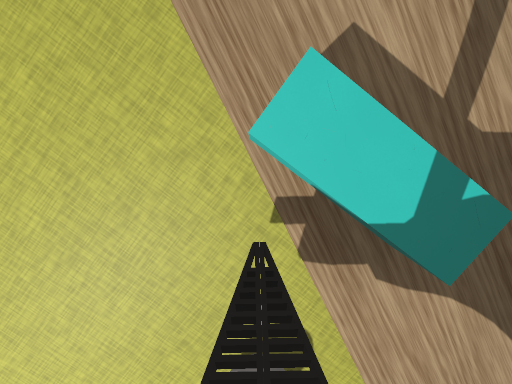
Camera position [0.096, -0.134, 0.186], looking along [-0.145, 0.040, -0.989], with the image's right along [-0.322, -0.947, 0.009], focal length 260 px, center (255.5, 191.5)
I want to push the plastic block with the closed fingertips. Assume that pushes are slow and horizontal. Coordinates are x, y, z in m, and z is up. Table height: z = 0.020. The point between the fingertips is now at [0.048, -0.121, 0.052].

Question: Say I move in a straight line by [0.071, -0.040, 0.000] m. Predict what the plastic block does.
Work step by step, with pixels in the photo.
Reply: The push goes from [259, 245] to [290, 89].
In the photo, it goes mostly up.
The center of mass is at [359, 170].
The push's line passes left of the center of mass.
Pushing up, left of the center of mass, turns it clockwise.
Answer: It slides, and turns clockwise by about 25° (seen from above).
